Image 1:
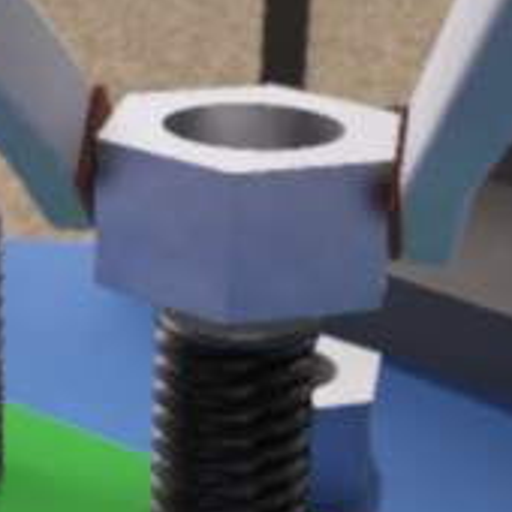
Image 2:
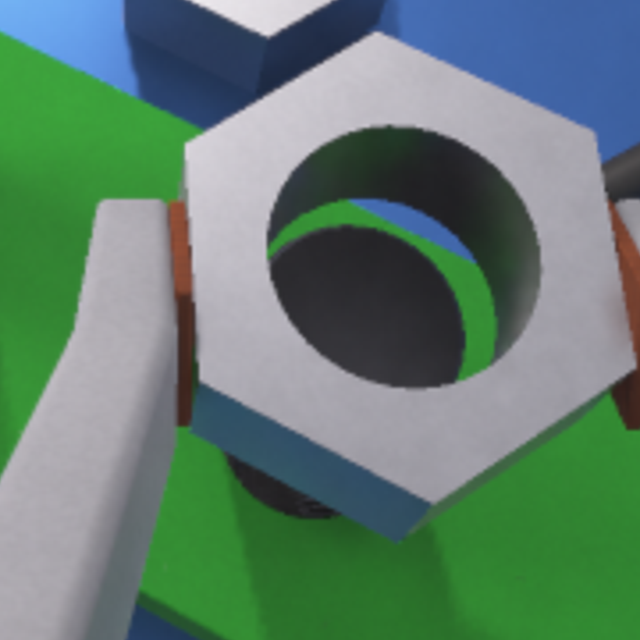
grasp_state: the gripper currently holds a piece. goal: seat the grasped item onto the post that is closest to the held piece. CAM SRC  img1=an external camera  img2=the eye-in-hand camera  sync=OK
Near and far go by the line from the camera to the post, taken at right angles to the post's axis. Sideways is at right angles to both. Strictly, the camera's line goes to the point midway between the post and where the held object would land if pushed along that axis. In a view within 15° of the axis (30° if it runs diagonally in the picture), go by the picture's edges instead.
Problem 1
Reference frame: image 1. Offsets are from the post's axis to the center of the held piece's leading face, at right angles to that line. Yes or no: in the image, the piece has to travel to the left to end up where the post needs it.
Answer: Yes

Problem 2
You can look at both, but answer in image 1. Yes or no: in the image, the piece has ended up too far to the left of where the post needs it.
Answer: No

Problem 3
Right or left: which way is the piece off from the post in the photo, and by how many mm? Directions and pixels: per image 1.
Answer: Right, 1 mm
